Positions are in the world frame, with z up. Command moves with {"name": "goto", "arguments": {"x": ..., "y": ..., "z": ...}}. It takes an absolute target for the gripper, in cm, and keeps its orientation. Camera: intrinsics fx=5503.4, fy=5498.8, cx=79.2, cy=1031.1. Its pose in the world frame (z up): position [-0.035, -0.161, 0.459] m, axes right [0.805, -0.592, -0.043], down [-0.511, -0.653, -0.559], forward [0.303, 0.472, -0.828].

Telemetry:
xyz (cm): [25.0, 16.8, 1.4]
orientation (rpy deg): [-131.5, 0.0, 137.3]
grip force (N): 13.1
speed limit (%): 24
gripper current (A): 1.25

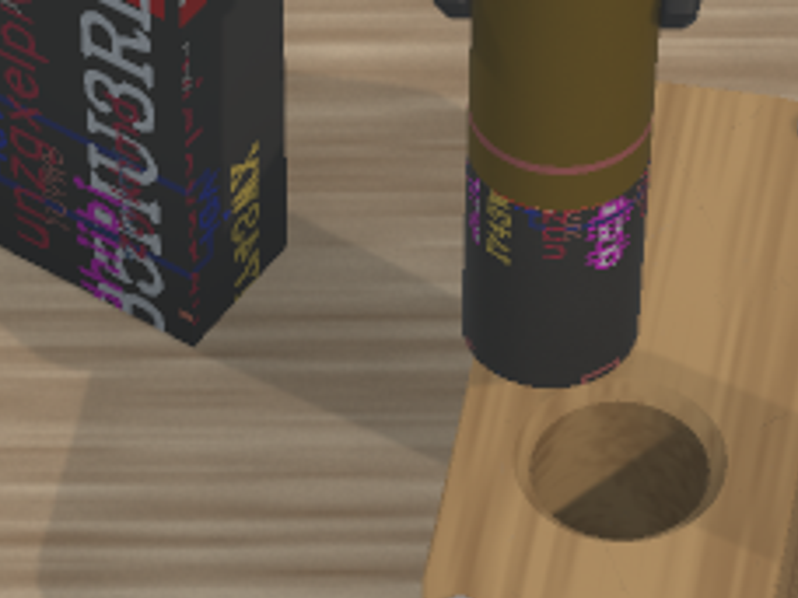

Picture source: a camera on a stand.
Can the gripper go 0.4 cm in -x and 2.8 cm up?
{"name": "goto", "arguments": {"x": 24.6, "y": 16.8, "z": 4.2}}

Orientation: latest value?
[-131.5, 0.0, 137.3]

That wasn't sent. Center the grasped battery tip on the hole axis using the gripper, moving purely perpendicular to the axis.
{"name": "goto", "arguments": {"x": 24.9, "y": 15.3, "z": 1.4}}
